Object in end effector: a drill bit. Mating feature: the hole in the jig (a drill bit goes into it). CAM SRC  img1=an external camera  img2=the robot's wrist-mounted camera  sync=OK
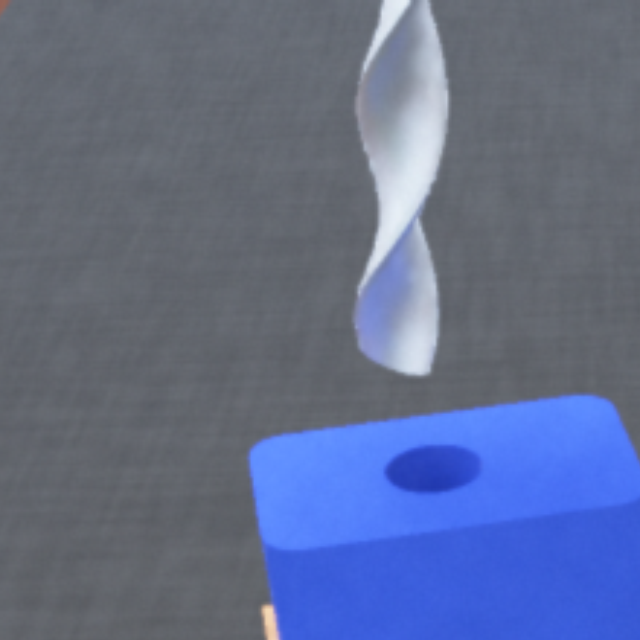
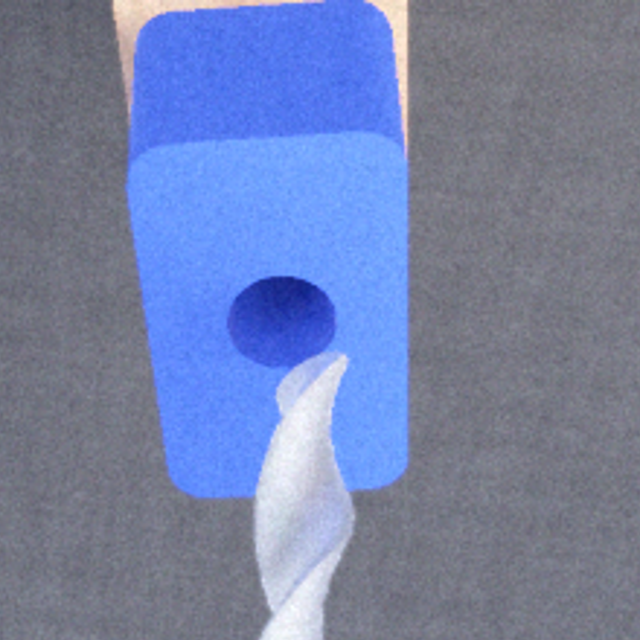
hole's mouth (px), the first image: (433, 468)
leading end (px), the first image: (395, 358)
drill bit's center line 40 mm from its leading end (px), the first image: (404, 12)
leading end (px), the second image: (311, 378)
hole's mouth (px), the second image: (282, 323)
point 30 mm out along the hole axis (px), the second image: (288, 514)
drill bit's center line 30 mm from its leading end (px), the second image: (299, 614)
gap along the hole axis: 13 mm
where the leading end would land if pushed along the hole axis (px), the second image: (307, 298)
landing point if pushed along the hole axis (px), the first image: (406, 460)

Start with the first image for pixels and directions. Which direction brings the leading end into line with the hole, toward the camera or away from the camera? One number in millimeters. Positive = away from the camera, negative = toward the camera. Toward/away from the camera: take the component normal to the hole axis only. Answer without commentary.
-3

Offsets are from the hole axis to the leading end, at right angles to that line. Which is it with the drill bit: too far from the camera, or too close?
Too far from the camera, 3 mm.

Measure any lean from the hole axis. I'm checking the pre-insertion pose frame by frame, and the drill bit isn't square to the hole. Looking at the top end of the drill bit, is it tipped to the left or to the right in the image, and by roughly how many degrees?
To the right, about 7.2°

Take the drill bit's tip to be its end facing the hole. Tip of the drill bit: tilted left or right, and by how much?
Left by 7.2°

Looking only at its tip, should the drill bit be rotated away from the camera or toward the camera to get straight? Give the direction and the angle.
Toward the camera, 3.6°

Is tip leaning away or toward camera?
away
